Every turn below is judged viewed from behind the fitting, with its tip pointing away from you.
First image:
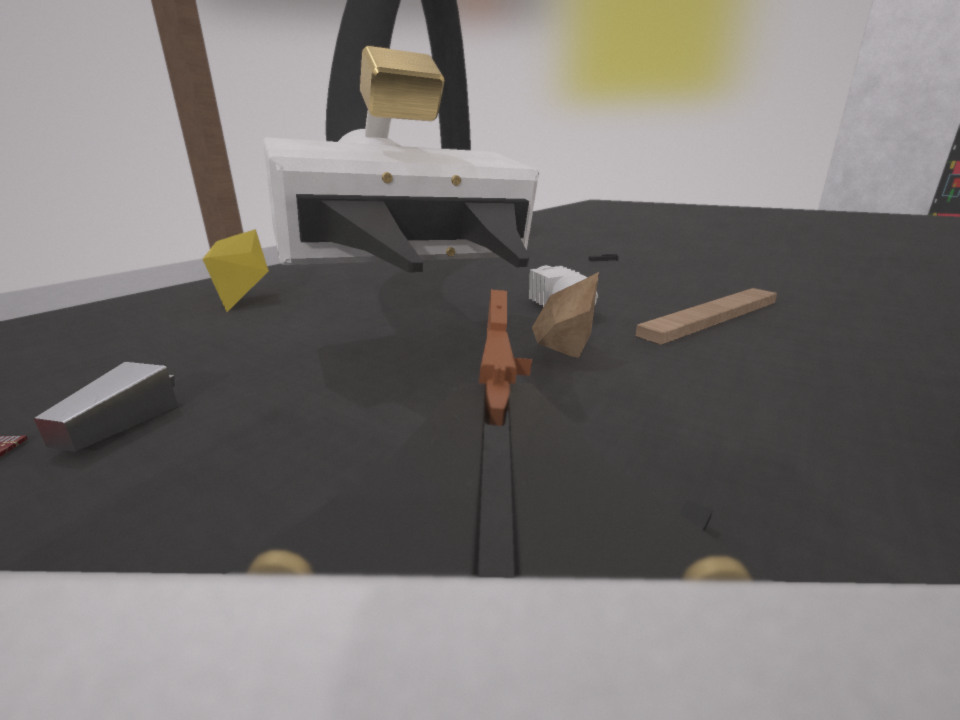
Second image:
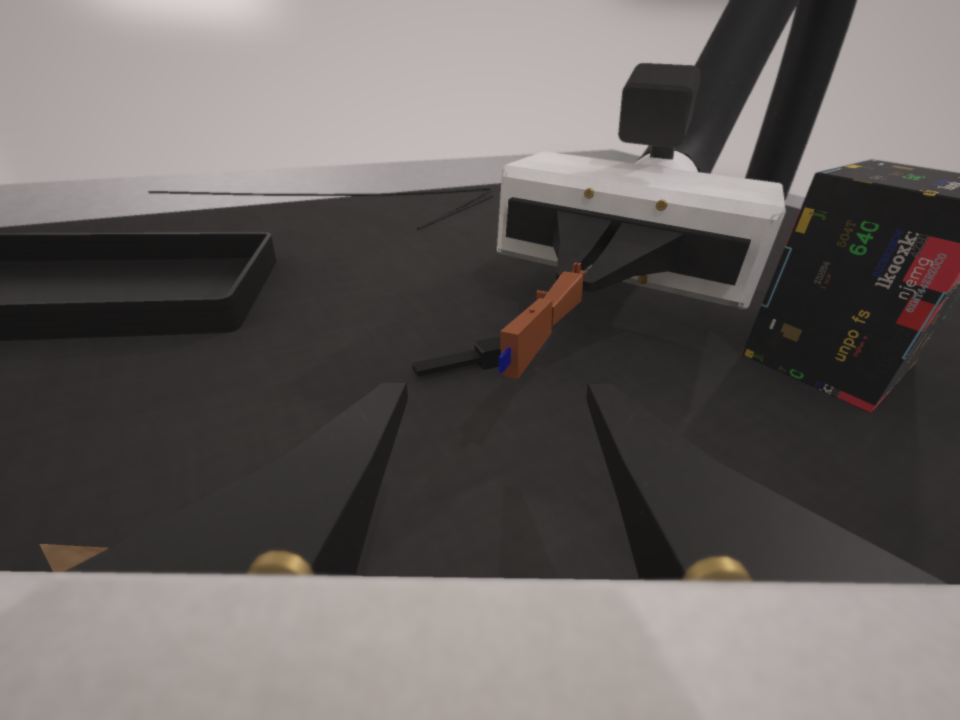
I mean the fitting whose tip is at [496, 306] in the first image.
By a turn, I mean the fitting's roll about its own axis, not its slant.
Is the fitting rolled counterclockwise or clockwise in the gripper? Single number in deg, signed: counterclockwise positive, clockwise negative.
-5

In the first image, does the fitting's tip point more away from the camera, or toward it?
away

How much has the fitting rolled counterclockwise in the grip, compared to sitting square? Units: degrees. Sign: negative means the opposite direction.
-5
